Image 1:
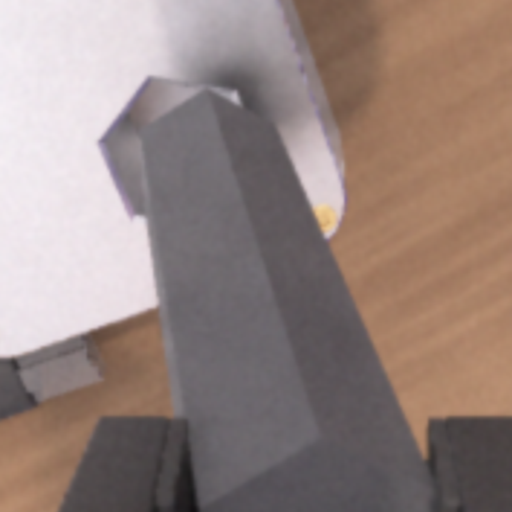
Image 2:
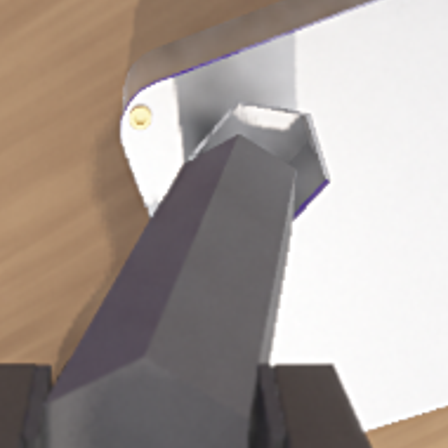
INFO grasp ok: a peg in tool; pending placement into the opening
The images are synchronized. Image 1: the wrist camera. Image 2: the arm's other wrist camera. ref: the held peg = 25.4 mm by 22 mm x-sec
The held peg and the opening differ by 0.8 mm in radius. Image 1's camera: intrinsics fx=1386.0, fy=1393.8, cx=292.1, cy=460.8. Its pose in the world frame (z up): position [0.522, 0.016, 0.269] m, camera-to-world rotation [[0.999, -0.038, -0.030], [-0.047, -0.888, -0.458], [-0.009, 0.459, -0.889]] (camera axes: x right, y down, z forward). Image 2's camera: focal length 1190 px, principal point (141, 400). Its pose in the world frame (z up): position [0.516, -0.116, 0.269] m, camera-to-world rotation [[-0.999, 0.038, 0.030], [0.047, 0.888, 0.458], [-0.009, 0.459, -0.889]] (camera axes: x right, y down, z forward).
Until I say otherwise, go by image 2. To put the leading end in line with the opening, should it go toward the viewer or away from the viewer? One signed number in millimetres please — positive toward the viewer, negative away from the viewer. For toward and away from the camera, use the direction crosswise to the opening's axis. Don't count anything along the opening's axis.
0.7
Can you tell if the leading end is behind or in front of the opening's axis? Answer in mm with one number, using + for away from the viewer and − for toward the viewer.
0.7
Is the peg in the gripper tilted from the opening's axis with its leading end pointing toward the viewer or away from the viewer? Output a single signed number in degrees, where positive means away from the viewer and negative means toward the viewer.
5
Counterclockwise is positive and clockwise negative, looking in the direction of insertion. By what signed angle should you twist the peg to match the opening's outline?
+20°
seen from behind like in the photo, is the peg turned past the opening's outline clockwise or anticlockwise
clockwise
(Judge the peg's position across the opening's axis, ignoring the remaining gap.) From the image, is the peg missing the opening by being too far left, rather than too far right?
Yes
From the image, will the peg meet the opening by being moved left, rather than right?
No
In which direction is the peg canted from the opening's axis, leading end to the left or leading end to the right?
right
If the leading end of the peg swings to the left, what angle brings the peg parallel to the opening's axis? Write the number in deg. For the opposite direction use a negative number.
8
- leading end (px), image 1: (208, 165)
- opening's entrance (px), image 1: (182, 157)
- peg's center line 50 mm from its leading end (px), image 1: (243, 286)
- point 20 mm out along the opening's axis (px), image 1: (172, 191)
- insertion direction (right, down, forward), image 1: [0.01, -0.46, 0.89]
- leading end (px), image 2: (237, 199)
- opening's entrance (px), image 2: (260, 169)
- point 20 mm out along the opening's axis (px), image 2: (269, 199)
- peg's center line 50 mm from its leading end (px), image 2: (208, 280)
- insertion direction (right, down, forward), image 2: [0.01, -0.46, 0.89]
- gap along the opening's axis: 12.9 mm
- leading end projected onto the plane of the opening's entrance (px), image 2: (233, 179)
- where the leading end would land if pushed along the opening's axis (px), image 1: (213, 145)
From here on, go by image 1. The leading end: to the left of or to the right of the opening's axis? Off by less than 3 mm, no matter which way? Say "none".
right
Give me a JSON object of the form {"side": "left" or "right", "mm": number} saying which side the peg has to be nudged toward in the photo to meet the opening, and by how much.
{"side": "left", "mm": 4.6}
